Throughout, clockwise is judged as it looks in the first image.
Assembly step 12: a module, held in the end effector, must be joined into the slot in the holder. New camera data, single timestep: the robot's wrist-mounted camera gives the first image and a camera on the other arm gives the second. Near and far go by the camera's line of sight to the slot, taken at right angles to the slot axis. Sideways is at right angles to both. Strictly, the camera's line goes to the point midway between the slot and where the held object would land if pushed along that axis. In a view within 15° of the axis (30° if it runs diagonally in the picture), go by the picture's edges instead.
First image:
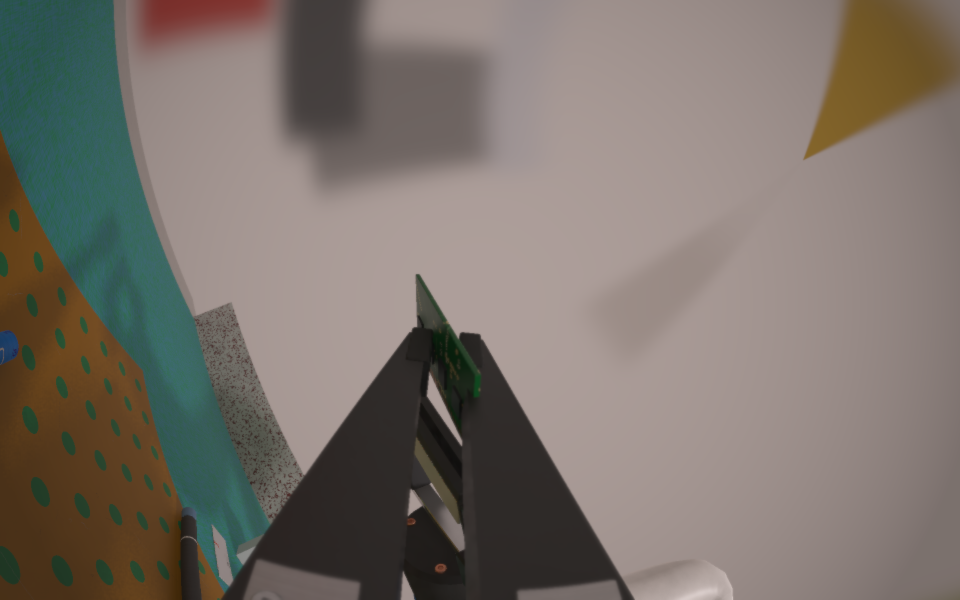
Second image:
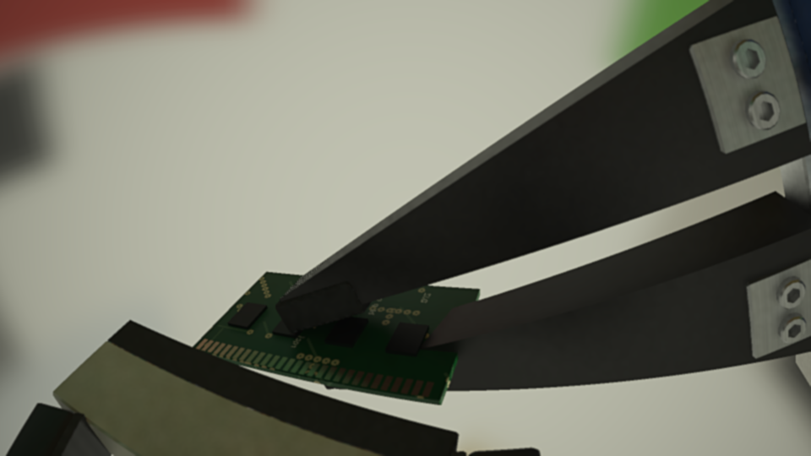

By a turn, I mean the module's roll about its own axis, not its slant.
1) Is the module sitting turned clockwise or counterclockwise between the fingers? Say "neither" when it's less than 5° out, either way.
Counterclockwise
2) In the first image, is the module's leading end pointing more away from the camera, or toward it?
Away
